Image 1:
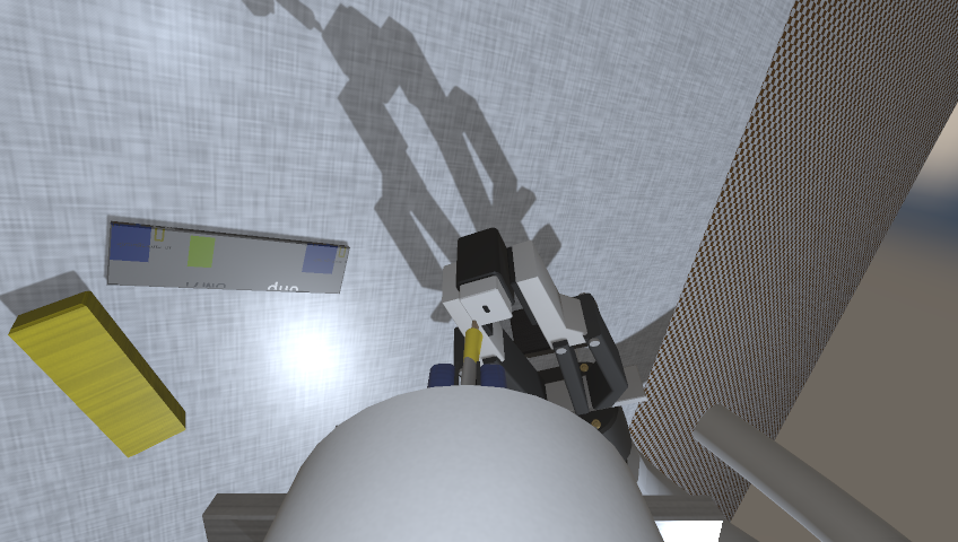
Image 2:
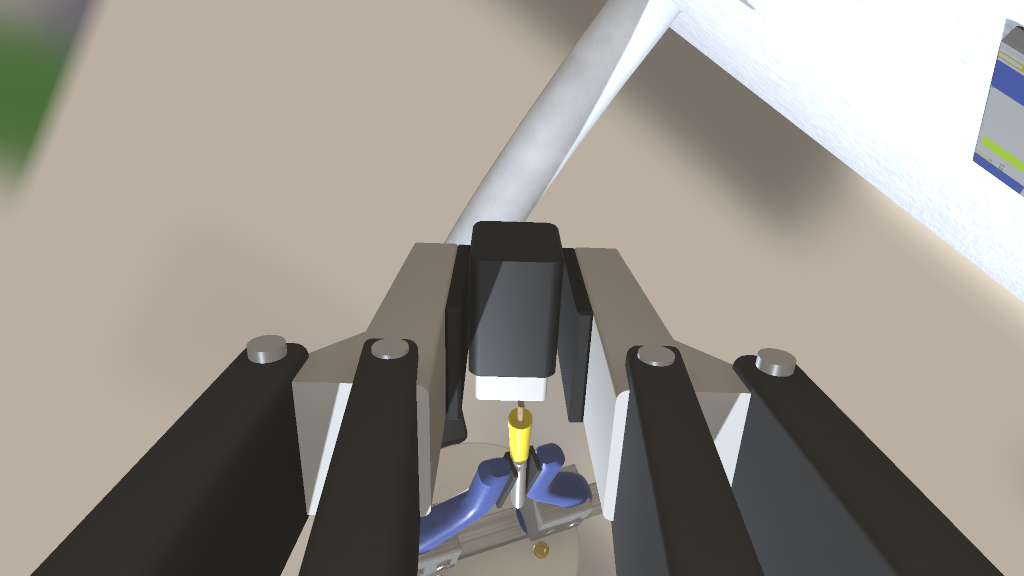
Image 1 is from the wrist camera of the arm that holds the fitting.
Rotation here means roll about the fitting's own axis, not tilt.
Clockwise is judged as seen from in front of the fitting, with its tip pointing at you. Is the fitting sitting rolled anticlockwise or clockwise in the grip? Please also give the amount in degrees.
22° clockwise
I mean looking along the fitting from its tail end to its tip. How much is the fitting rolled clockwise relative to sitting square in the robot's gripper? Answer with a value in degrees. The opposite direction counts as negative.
-22
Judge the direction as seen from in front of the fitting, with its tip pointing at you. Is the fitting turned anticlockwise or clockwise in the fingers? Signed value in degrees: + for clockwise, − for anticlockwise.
22
